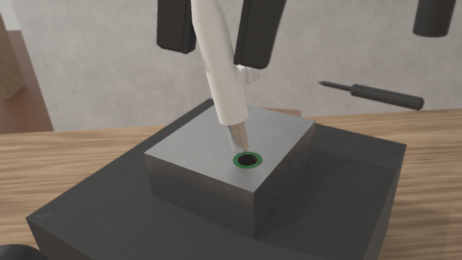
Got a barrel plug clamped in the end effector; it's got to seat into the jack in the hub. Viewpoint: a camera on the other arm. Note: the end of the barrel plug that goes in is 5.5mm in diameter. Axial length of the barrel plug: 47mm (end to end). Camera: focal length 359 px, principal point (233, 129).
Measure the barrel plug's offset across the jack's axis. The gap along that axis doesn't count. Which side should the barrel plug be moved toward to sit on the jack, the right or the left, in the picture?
right
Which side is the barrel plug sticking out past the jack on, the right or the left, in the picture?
left
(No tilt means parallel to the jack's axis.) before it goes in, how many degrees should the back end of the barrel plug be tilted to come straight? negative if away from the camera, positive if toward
+2°
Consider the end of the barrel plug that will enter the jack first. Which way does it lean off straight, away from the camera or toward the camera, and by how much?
Toward the camera, 2°
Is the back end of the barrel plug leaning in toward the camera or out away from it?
away
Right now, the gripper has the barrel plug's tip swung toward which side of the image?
Right
